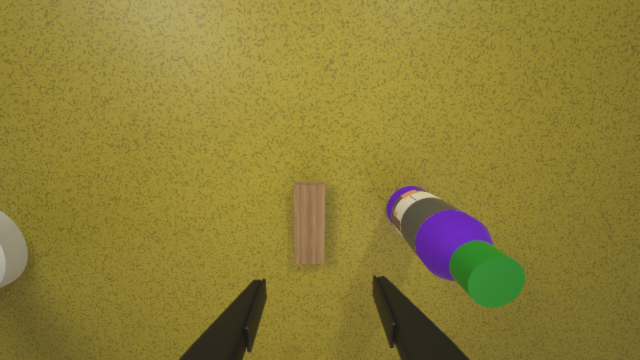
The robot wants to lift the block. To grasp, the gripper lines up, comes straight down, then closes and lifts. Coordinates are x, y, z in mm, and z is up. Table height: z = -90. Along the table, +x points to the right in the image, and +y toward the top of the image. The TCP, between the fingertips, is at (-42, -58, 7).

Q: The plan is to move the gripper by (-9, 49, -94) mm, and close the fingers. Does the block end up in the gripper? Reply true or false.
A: false

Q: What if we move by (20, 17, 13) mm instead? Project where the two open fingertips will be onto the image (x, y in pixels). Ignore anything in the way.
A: (300, 274) and (420, 270)

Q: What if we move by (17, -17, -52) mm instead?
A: (302, 264) and (378, 262)
